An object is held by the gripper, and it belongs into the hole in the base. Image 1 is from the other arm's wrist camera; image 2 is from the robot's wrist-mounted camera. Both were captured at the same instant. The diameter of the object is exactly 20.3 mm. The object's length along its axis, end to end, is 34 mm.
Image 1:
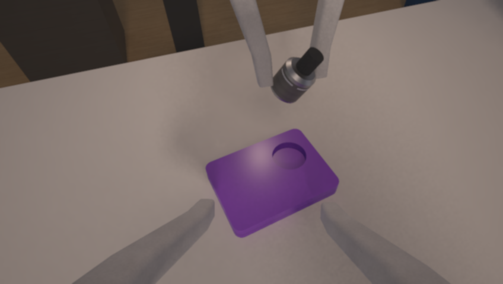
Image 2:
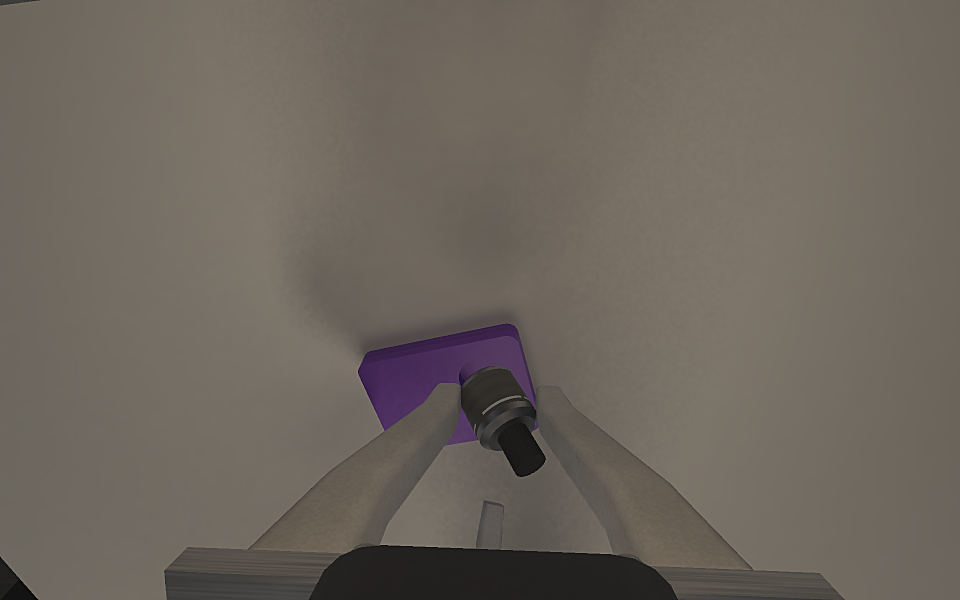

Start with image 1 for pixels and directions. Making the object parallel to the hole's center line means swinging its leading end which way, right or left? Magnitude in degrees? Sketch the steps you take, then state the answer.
Leading end at [282, 91]
30 mm back along its center line: [312, 58]
If it were straight, that would be at [285, 49]
The difference has a component of 27.7 px right
At about 1.86 px/mm, that's 27.7 / 1.86 = 14.9 mm
Its tail end leans asin(14.9 / 30) = 30° that way, so its leading end points left
Answer: Right, 30°

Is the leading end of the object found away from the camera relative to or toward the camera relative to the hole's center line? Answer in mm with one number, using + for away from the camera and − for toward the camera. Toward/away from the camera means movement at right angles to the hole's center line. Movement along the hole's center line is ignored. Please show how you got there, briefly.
Image 1: leading end at [282, 91], hole at [289, 155]
Image 2: leading end at [483, 383], hole at [484, 378]
Let g be the gap along the axis, d the offset away from image 1's camera, and s the offset to the right in image 1
s ≈ -7.0 mm
In image 1 it looks 38.9 mm out along the axis: 0.6 g + 0.8 d + 0.02 s = 38.9
In image 2 it looks 1.6 mm out along the axis: 0.61 g - 0.77 d + 0.21 s = 1.6
Solving: g = 34.2 mm, d = 23.1 mm
Answer: 23.1

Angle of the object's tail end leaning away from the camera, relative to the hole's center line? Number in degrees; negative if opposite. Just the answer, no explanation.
-4

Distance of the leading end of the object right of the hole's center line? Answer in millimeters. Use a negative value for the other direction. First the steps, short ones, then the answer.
Leading end at [282, 91], hole at [289, 155]
Gap along the axis ≈ 34.3 mm
Pushed straight in, it lands at [280, 128]
Its miss has a component of 10.3 px left
Scale that way ≈ 1.48 px/mm
Offset = 10.3 / 1.48 = 7.0 mm
Answer: -7.0
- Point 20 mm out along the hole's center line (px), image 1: [291, 135]
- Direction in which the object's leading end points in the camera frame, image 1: [-0.46, 0.46, 0.76]
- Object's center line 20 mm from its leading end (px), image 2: [509, 429]
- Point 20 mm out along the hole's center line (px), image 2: [483, 410]
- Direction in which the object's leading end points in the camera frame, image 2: [-0.41, -0.60, 0.68]
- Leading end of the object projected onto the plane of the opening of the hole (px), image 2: [486, 331]
